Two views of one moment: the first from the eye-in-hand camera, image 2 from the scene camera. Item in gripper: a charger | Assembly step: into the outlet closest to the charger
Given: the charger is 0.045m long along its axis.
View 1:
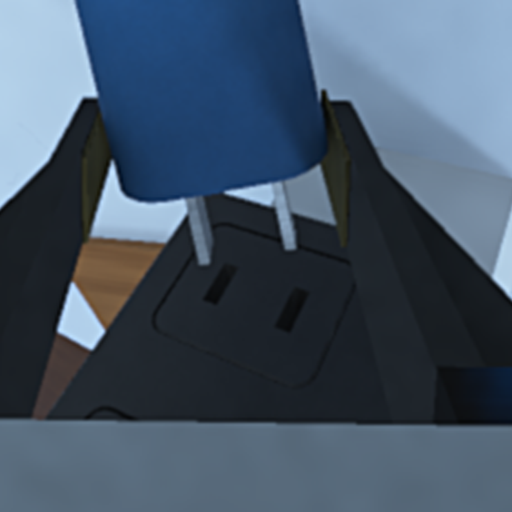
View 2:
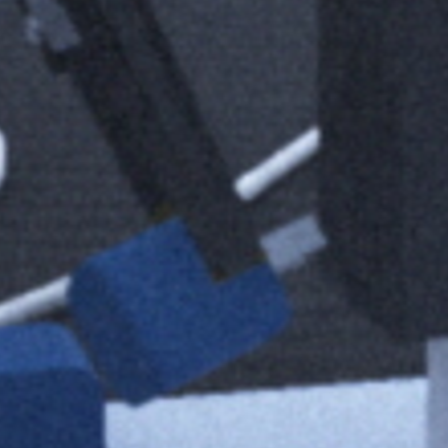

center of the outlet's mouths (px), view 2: [364, 233]
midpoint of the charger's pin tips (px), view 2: [308, 237]
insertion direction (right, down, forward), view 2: [0.93, -0.13, 0.35]
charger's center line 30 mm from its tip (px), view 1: [205, 55]
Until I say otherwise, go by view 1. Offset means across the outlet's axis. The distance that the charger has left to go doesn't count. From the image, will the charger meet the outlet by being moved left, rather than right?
Yes
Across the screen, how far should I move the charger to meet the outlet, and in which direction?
1 mm to the left
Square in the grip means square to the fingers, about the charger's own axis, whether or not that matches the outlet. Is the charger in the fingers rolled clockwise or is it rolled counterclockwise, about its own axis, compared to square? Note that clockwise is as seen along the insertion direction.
clockwise
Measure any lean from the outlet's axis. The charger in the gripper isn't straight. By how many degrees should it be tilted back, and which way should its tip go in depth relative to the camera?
19.4°, tip away from the camera
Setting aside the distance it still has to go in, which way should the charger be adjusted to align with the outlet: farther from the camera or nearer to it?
Farther
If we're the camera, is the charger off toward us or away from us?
toward us
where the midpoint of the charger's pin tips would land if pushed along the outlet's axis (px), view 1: [261, 298]
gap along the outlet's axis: 11 mm
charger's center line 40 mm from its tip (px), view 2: [134, 324]
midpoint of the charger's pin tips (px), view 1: [248, 247]
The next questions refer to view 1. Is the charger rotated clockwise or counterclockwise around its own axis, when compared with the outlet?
counterclockwise
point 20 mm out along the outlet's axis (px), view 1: [232, 203]
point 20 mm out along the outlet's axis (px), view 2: [268, 244]
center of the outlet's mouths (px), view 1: [255, 295]
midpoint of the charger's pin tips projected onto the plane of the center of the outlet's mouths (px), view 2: [362, 231]
